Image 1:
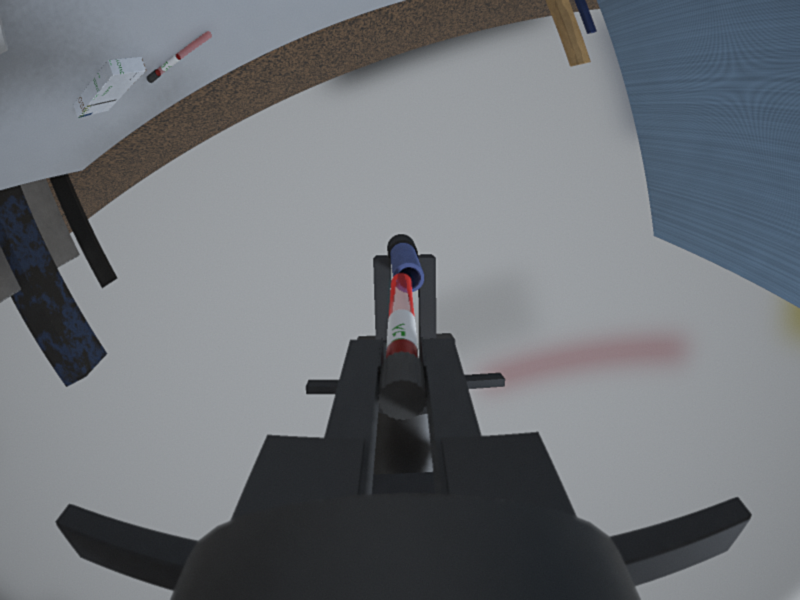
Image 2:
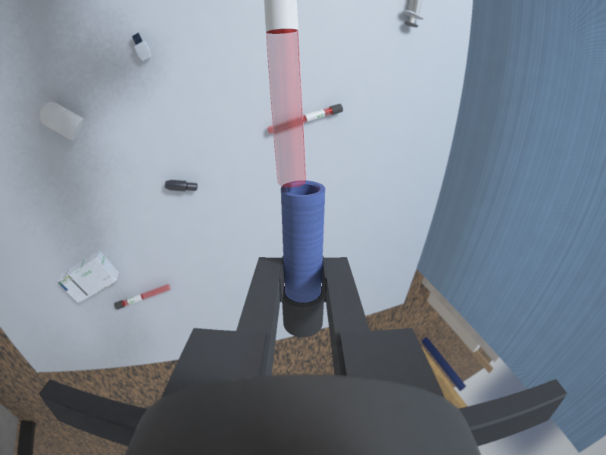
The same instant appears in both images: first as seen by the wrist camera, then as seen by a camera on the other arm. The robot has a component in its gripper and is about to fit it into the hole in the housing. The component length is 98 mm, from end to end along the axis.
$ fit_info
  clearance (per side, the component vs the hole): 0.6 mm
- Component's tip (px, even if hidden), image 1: [401, 282]
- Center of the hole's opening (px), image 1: [408, 278]
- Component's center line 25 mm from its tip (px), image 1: [401, 300]
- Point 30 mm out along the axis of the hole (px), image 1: [414, 300]
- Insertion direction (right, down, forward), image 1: [-0.05, -0.35, 0.94]
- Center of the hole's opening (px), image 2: [303, 188]
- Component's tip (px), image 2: [291, 183]
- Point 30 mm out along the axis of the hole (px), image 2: [303, 97]
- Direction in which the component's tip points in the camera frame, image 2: [0.05, 0.88, 0.47]
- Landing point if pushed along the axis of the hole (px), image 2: [292, 189]
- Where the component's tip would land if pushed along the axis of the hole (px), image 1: [401, 280]

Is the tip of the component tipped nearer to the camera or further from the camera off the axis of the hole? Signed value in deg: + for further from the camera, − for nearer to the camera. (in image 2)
-1

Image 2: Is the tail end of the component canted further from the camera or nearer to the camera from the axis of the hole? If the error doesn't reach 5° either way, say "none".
none

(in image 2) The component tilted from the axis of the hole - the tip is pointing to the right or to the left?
Right

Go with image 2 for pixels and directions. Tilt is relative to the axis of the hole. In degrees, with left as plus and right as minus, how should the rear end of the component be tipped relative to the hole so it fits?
-3°

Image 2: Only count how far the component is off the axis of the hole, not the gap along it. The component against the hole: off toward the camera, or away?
toward the camera

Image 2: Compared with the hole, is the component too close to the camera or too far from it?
Too close

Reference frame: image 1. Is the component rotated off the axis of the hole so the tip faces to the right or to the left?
Right

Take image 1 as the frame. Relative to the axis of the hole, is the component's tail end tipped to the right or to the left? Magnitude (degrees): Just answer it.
3° left

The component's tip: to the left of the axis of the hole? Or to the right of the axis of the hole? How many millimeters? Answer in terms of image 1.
3.8 mm left
